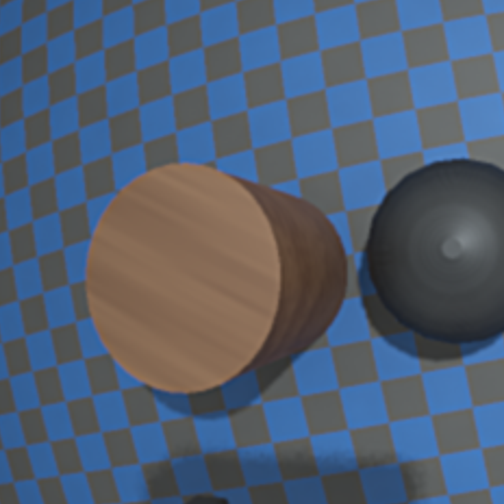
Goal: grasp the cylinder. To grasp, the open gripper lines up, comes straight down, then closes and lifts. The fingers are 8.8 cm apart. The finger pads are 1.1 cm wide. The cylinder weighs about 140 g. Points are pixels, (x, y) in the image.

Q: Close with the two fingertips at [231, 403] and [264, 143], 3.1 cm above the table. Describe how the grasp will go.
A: It's held firmly, and lifts cleanly.
